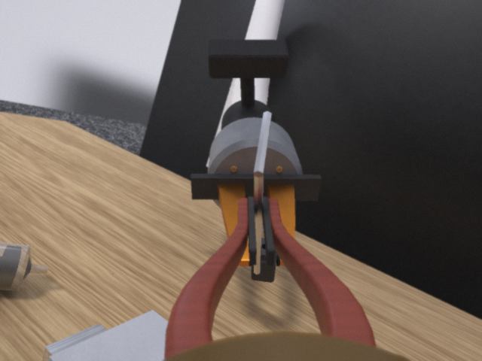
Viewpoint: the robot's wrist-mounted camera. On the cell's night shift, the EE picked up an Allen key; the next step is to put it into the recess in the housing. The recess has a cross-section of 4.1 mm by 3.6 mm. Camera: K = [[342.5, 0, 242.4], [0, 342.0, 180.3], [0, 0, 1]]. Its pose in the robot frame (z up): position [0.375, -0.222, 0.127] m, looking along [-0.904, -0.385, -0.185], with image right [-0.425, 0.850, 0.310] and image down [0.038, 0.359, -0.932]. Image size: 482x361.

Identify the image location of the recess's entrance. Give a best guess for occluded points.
(265, 246)
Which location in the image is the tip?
(257, 271)
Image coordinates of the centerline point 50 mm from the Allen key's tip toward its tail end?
(258, 217)
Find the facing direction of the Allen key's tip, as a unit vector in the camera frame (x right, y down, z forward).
[0.02, 0.63, 0.78]
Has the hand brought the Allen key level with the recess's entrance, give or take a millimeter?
yes
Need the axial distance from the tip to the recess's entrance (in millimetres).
0.4 mm
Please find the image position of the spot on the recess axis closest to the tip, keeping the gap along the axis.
(265, 246)
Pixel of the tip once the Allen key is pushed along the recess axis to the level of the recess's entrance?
(257, 272)
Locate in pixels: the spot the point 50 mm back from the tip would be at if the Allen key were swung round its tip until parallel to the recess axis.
(260, 203)
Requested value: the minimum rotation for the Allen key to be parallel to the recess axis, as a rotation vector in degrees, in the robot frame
[3, -8, -2]
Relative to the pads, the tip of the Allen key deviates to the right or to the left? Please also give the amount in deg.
right, 1 degree
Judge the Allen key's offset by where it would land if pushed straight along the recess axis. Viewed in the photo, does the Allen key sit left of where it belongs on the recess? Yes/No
Yes
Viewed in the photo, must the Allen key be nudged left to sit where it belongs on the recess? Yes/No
No
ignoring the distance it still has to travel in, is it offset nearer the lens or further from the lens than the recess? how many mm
nearer the lens, 16.0 mm
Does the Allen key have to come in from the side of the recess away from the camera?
No
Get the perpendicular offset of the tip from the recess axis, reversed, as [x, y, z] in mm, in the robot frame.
[-12.8, -4.1, 9.4]
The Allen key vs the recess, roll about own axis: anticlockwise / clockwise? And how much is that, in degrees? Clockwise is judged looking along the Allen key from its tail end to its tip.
Unclear from this view: somewhere between 11 degrees clockwise and 34 degrees anticlockwise. I'd look again from closer, or from another side.
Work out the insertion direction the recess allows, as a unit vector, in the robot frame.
[-0.59, 0.00, -0.81]
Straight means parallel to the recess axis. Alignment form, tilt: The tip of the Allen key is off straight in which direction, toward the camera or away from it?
The tip is off straight by 8° away from the camera.
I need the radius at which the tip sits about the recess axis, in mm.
16.4 mm
